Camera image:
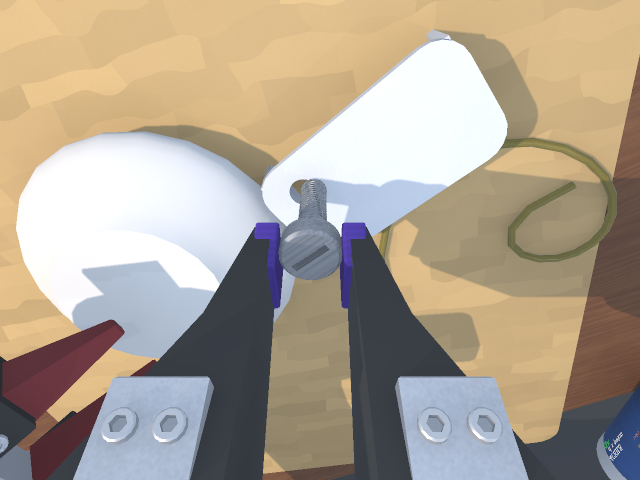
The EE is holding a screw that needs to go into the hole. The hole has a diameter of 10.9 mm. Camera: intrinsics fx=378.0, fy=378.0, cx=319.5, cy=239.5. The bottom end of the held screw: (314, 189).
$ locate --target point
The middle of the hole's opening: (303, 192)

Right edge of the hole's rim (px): (317, 192)
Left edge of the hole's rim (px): (289, 191)
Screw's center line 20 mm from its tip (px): (312, 216)
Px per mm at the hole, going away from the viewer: 2.3

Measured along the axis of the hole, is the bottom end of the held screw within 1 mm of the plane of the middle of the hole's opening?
Yes
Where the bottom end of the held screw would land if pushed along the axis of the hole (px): (314, 189)

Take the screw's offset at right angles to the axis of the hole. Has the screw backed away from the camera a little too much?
No

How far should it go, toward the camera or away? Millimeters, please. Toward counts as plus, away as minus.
-1.5 mm

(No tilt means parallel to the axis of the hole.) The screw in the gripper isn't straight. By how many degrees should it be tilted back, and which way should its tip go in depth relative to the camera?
2°, tip away from the camera

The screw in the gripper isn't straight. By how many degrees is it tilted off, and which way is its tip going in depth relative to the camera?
2°, tip toward the camera
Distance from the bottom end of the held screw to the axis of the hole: 4.4 mm
